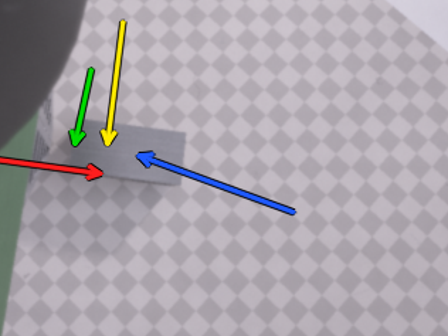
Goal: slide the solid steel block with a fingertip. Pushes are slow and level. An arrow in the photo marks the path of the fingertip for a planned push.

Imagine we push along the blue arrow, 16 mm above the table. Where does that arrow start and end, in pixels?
From [293, 212] to [139, 155]

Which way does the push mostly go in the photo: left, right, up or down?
left

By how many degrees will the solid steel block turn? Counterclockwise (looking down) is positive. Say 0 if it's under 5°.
0
